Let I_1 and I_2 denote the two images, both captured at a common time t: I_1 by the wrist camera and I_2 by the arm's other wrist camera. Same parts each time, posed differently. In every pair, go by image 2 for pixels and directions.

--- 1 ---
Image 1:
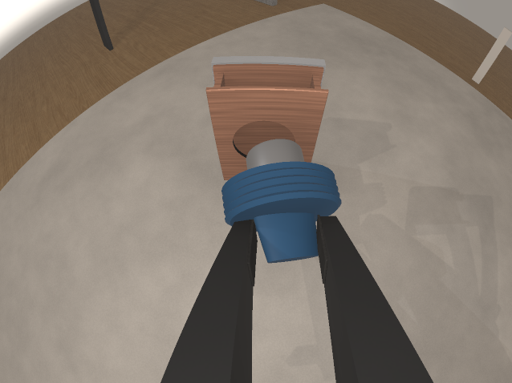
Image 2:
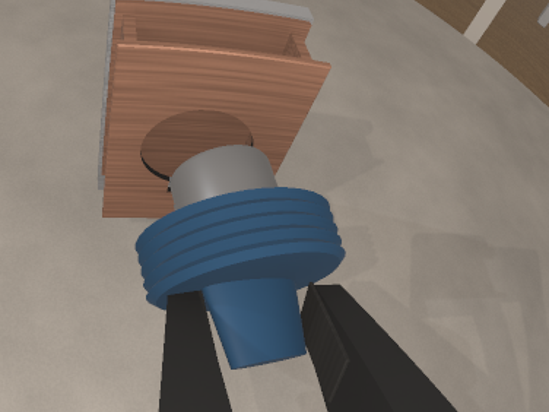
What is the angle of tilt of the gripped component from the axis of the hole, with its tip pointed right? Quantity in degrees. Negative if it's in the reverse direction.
-6.2

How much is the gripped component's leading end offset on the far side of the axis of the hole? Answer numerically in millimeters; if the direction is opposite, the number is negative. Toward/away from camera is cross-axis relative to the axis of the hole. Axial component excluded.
1.5

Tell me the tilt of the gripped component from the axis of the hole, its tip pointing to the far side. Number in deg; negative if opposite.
-10.5
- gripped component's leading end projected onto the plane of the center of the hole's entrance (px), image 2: [215, 150]
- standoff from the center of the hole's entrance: 7.6 mm

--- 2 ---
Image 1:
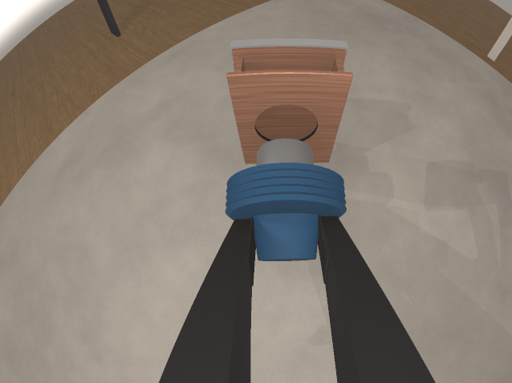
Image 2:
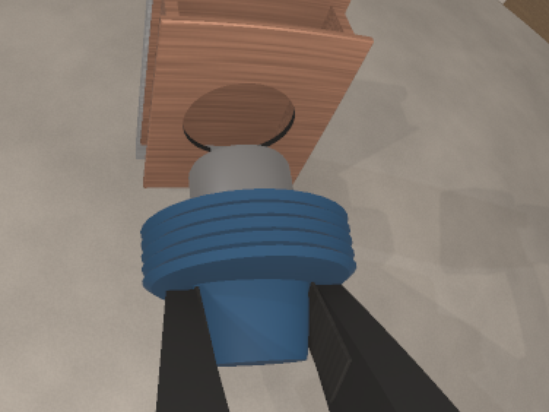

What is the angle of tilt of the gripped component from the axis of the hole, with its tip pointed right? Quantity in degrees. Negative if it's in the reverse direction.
2.0

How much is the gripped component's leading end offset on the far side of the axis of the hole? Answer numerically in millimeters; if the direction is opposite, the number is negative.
5.1

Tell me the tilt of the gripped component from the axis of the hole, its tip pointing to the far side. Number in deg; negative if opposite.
-3.7
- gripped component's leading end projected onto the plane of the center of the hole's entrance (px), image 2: [232, 134]
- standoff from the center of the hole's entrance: 12.6 mm
